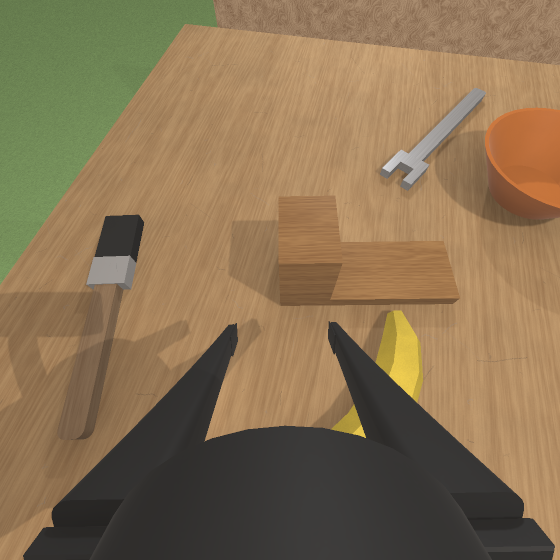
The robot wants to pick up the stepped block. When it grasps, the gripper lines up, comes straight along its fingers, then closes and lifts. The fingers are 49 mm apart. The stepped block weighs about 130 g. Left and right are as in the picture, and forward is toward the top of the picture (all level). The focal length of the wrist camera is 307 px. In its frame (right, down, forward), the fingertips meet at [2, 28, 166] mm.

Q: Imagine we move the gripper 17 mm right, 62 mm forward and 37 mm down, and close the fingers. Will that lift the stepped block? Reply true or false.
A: true

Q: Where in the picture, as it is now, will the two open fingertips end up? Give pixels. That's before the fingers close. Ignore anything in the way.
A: [272, 264] and [339, 263]

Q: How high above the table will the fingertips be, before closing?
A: 41 mm

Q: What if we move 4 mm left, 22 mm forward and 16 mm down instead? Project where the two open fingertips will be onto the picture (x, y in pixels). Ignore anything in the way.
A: [236, 305] and [315, 303]

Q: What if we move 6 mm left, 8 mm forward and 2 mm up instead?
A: [227, 316] and [317, 314]

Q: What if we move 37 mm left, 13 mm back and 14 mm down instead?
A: [174, 362] and [261, 360]

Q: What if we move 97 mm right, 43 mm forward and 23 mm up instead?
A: [417, 240] and [509, 238]
